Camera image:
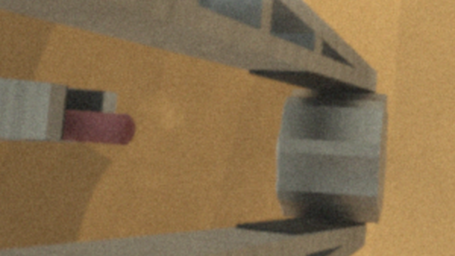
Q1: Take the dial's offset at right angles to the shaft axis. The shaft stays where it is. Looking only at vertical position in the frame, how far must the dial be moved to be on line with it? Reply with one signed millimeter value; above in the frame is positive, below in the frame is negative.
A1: +2 mm
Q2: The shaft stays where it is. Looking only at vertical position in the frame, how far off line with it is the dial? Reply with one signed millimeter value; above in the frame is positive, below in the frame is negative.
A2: -2 mm
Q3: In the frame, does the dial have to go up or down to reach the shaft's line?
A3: It has to go up in the frame.
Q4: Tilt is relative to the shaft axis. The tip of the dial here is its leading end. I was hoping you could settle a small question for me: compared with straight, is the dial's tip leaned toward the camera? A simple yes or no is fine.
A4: Yes
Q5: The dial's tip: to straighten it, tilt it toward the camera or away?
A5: Away, by 10.6°.
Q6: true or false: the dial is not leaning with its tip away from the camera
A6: true
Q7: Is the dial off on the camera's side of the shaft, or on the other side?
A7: the other side
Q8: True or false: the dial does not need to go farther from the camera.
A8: True
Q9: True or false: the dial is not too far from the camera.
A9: False
